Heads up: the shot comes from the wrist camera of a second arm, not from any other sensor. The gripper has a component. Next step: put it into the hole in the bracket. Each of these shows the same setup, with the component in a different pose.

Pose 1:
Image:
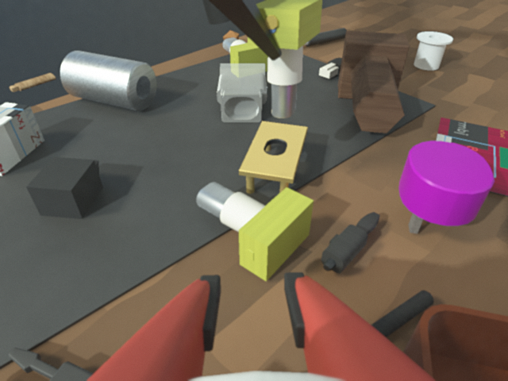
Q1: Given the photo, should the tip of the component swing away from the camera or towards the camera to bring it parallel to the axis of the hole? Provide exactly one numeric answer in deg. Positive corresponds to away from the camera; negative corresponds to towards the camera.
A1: 6

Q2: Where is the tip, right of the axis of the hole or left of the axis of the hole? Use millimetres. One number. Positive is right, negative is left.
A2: 3.8

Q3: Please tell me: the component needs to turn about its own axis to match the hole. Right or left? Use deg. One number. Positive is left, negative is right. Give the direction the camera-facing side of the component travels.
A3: -9

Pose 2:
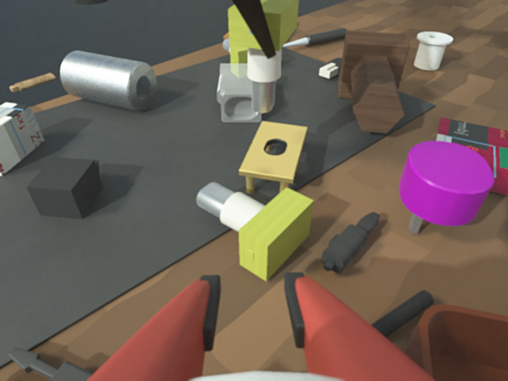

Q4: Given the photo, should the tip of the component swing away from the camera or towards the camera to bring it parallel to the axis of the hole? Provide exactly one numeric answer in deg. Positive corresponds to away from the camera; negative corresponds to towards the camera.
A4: 0

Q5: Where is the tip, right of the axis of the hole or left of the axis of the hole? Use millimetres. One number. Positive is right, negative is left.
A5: -8.3

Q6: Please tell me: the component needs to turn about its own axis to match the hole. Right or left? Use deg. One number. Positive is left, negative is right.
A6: -3

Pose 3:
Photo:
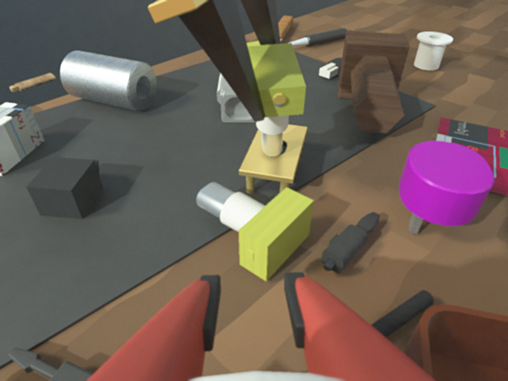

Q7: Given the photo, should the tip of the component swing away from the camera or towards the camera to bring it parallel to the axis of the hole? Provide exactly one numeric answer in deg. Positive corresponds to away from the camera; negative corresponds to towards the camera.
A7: -11

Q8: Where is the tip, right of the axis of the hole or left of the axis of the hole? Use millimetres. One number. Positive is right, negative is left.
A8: -2.4

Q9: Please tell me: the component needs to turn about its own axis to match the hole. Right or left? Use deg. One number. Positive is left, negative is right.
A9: 21

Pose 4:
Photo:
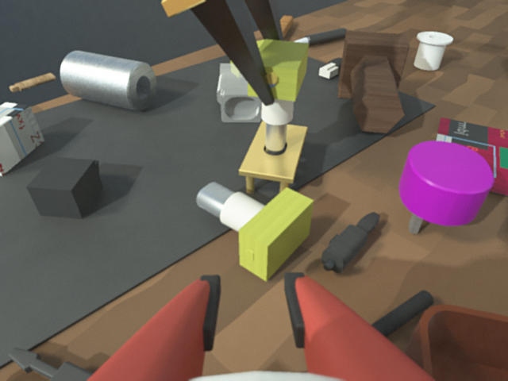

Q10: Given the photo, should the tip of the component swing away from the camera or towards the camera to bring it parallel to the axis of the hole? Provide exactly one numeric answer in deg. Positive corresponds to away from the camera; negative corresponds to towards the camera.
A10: 0

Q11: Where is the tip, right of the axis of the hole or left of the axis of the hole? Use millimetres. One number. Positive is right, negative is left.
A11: 0.0

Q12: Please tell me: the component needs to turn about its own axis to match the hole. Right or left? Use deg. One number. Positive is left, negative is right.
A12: 0
